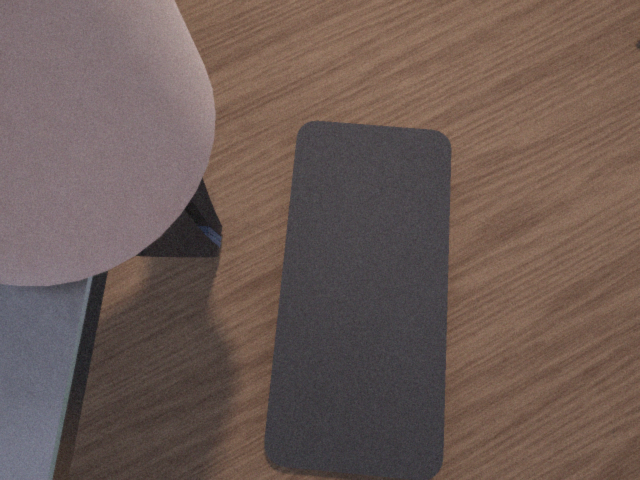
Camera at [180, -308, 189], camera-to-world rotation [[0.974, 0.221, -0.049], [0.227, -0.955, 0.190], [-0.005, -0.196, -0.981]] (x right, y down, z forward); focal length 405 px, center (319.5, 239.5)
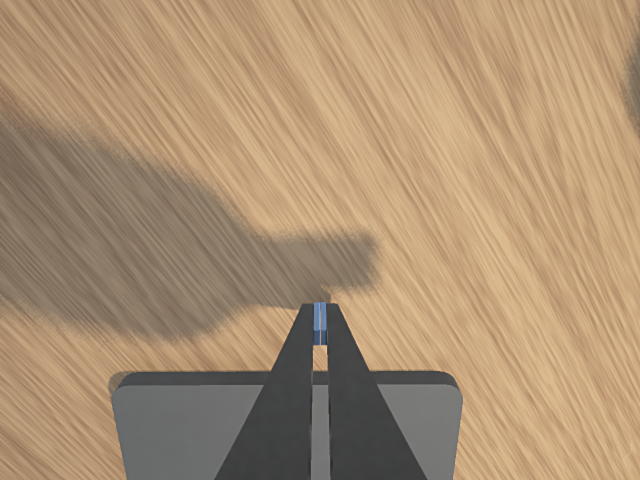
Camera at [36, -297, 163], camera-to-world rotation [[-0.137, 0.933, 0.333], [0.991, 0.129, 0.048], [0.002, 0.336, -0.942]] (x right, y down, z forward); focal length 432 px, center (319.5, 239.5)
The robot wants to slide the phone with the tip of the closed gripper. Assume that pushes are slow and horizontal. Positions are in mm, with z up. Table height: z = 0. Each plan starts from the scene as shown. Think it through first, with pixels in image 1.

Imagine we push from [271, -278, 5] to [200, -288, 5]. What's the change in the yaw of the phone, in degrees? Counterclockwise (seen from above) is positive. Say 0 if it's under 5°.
Center of mass: [363, 285]
Path: [533, 300] to [374, 286]
The line of the push goes through the center of mass.
That leaves almost no lever to turn it.
Answer: 0

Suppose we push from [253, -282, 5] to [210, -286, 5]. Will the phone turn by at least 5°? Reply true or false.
Center of mass: [363, 285]
Path: [493, 299] to [396, 288]
Looking along the push, its line passes 1 mm right of the center of mass.
That leaves almost no lever to turn it.
Answer: false

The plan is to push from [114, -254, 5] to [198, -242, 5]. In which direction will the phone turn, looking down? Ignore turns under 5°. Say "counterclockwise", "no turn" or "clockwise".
Center of mass: [363, 285]
Path: [214, 176] to [389, 190]
Looking along the push, its line passes 46 mm left of the center of mass.
Pushing on the left turns it clockwise.
Answer: clockwise

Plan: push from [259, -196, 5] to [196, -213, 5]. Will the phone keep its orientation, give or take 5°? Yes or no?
Center of mass: [363, 285]
Path: [530, 129] to [398, 136]
Looking along the push, its line passes 72 mm right of the center of mass.
Pushing on the right turns it counterclockwise.
Answer: No
